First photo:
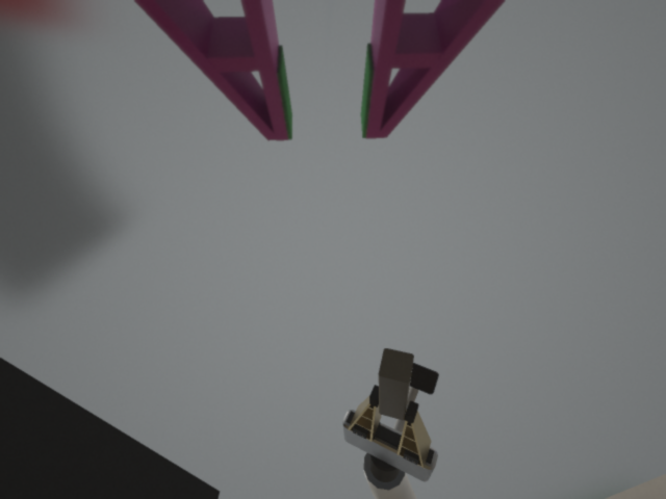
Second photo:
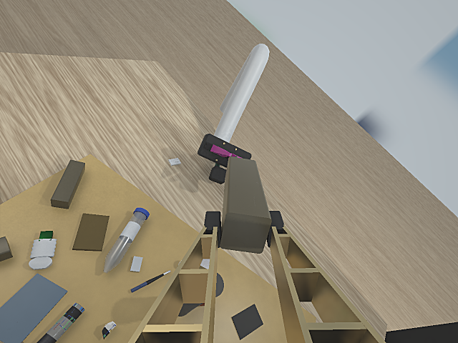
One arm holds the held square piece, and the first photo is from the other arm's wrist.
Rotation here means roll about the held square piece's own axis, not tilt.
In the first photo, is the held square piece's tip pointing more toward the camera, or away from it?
Toward
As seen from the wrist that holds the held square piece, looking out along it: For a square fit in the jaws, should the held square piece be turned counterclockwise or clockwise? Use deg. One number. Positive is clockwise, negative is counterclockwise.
-10
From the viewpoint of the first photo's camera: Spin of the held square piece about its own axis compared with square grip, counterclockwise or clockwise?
Counterclockwise
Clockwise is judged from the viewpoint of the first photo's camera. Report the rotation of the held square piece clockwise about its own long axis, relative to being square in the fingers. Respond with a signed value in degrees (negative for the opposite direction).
-10
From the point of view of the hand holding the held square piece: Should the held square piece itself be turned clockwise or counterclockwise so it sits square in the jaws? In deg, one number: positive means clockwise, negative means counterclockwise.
-10
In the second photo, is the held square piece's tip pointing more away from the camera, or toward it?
Away
